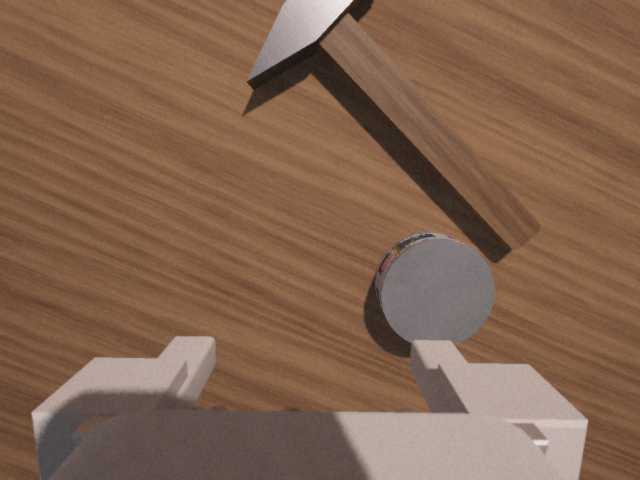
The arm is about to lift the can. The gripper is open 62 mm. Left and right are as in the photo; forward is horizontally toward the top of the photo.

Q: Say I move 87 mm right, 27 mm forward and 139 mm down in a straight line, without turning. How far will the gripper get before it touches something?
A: All the way
